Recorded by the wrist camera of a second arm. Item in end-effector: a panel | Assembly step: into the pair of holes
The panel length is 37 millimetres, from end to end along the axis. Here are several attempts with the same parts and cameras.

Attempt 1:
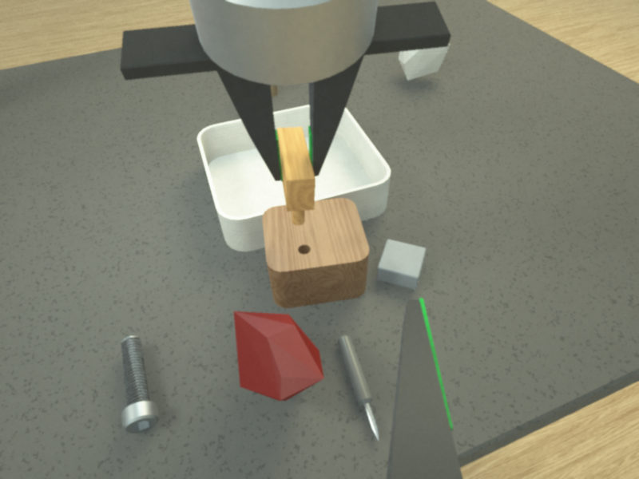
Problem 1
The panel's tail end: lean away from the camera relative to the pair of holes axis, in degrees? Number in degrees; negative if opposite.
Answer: +4
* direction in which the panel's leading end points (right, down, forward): [-0.04, 0.72, 0.69]

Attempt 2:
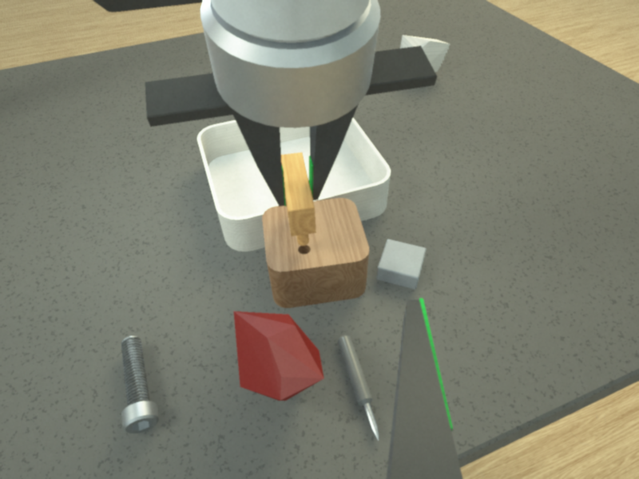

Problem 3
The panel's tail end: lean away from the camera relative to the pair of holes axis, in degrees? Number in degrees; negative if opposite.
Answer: 0
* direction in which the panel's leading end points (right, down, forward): [0.03, 0.68, 0.73]

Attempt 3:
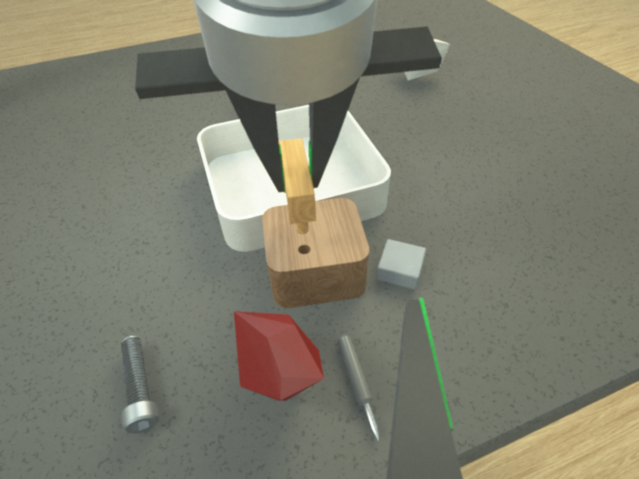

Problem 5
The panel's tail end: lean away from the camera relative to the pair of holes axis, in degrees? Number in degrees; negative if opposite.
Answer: 0
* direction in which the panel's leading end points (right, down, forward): [0.03, 0.67, 0.74]

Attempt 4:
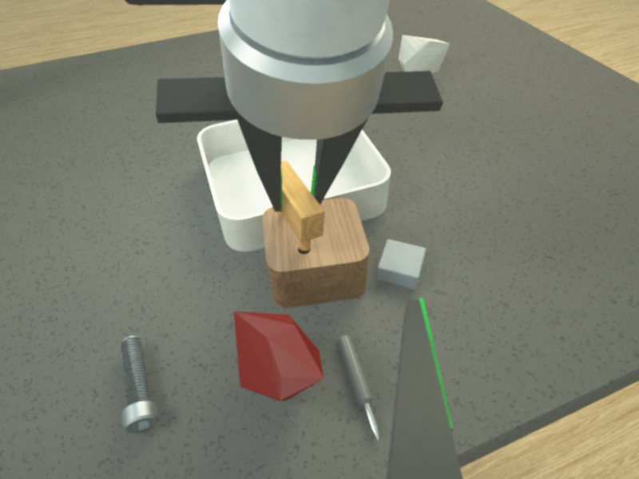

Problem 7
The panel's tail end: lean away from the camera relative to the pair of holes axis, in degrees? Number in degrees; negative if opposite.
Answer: 0
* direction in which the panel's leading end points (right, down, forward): [-0.05, 0.68, 0.73]

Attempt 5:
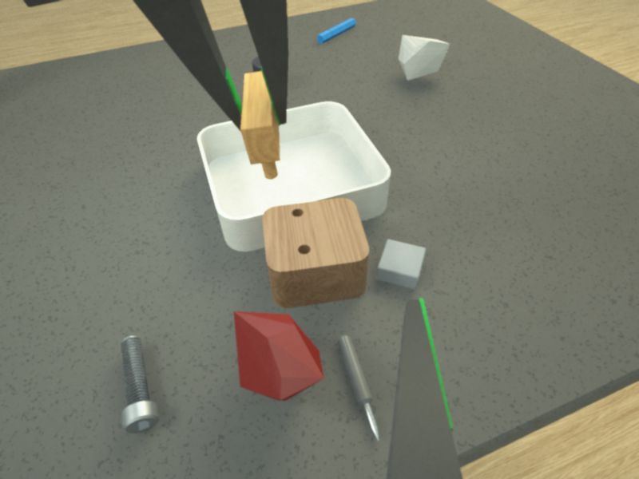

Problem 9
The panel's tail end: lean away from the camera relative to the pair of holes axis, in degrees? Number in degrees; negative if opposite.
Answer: 0
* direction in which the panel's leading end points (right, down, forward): [0.11, 0.66, 0.75]

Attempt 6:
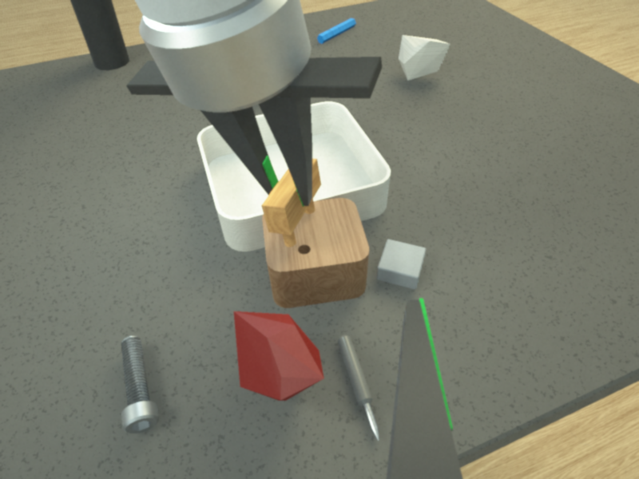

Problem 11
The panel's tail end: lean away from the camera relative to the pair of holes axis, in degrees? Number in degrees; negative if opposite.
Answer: +7
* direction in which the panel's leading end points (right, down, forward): [0.14, 0.75, 0.65]

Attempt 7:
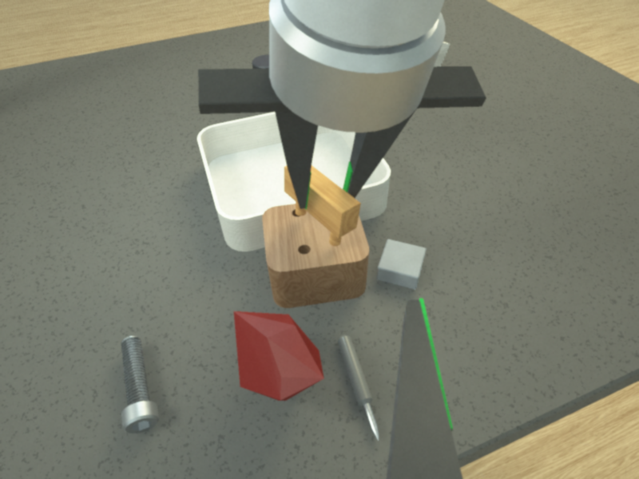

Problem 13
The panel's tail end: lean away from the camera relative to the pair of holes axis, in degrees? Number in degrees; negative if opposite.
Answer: +1
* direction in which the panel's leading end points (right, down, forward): [-0.06, 0.68, 0.73]

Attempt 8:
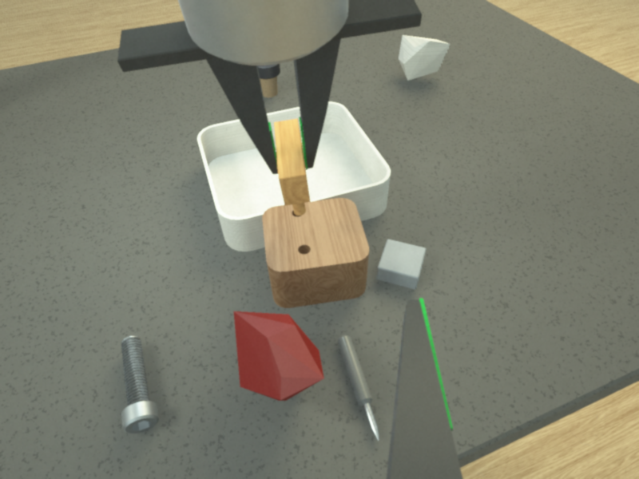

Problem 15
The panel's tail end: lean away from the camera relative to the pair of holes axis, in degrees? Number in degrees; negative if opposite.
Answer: -2
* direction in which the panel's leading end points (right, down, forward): [0.10, 0.64, 0.76]
